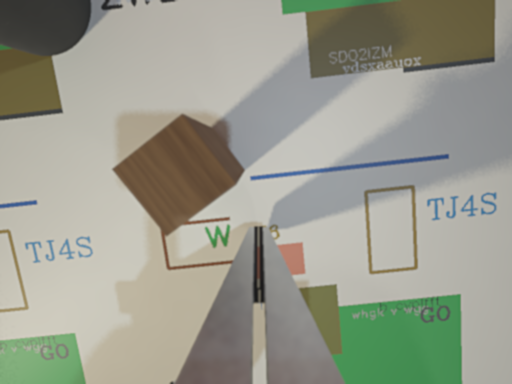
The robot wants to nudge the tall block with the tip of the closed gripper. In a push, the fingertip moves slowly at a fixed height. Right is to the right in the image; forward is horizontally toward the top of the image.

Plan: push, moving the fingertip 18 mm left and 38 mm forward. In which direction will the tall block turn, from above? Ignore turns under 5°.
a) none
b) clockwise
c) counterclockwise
c

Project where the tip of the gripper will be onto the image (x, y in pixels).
[222, 159]

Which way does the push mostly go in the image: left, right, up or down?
up
